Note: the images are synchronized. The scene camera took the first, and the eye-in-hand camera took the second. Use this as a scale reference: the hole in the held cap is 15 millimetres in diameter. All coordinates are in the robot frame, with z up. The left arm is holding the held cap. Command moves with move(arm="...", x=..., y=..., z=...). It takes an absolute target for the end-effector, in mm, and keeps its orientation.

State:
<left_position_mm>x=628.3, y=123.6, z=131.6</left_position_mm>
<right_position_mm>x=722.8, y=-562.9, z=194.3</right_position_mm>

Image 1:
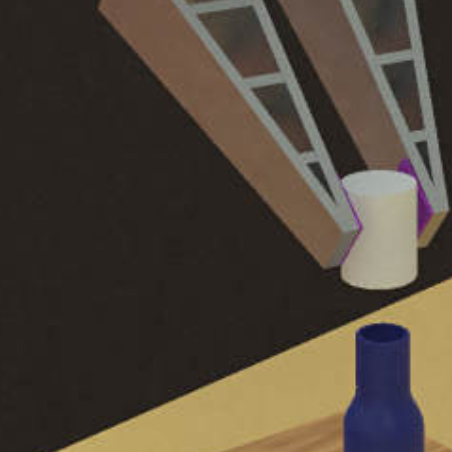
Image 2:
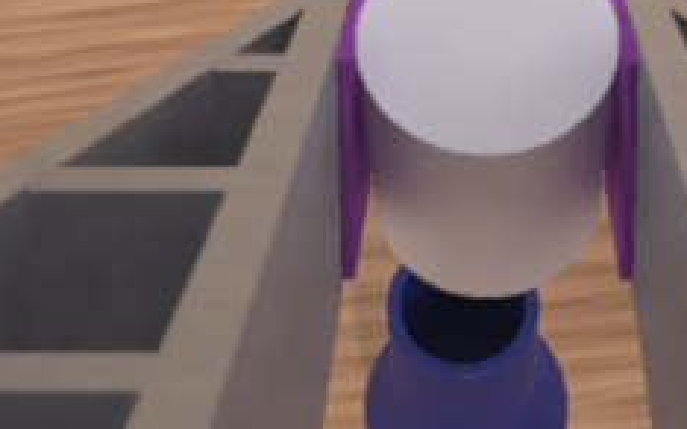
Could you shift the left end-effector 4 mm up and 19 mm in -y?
move(arm="left", x=628.3, y=104.6, z=135.6)
